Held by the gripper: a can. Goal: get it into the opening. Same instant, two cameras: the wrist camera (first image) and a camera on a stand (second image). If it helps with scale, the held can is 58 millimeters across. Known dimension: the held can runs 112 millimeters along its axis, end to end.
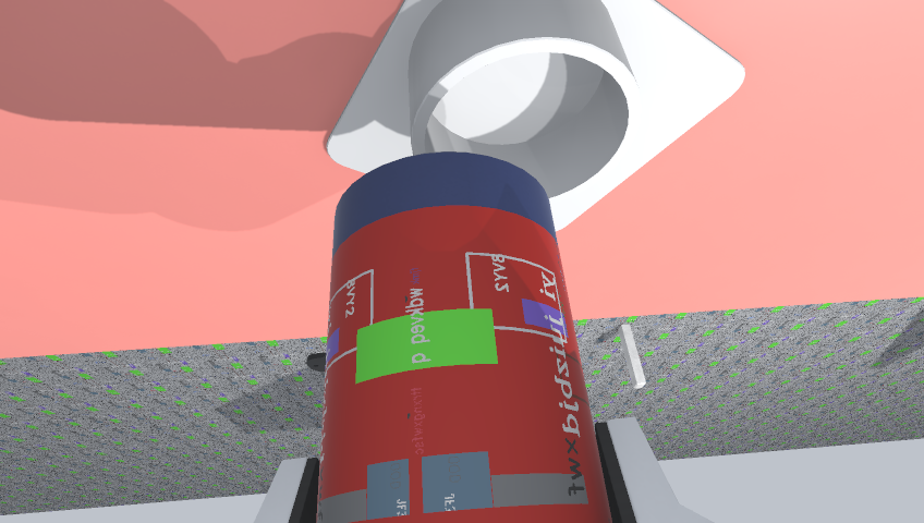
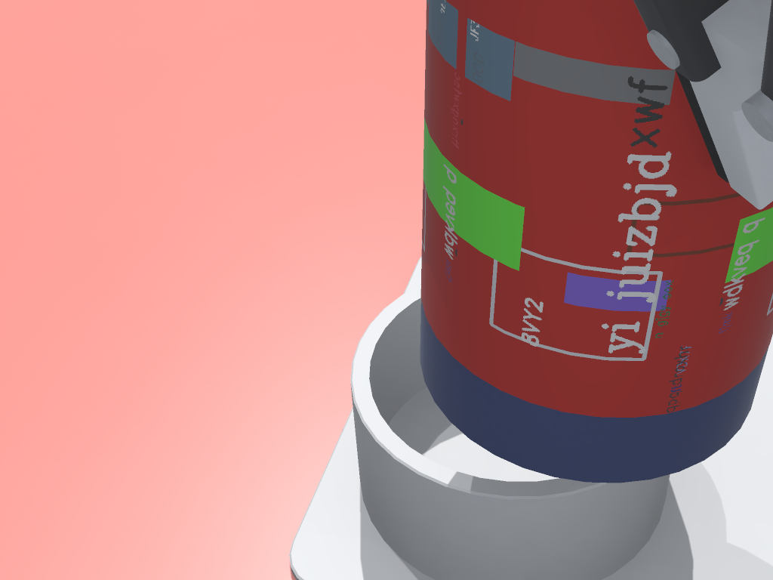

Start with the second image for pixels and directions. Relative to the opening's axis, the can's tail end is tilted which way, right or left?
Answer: right

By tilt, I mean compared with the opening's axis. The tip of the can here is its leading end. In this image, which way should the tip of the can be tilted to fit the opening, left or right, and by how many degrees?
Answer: Right, 2 degrees

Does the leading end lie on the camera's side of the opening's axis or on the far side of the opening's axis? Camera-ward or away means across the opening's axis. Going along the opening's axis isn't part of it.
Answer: camera's side

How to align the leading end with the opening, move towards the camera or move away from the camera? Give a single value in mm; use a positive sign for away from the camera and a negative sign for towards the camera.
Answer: 22.9

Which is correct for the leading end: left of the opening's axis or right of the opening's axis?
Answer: right

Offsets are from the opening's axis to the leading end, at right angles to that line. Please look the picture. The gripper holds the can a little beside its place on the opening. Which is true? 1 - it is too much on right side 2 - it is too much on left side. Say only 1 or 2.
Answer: 1

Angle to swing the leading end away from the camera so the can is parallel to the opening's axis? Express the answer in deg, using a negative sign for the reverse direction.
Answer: 1
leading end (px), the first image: (443, 218)
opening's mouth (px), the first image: (525, 140)
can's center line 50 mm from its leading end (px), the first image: (455, 400)
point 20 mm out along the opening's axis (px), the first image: (536, 192)
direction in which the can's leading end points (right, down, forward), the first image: [-0.07, -0.87, 0.50]
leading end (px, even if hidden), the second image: (583, 363)
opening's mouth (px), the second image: (514, 368)
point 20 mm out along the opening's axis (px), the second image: (517, 295)
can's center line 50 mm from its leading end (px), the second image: (619, 119)
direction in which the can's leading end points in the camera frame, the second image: [0.00, 0.76, 0.65]
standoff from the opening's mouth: 24.9 mm
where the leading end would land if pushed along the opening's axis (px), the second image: (575, 457)
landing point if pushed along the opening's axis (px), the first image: (438, 152)
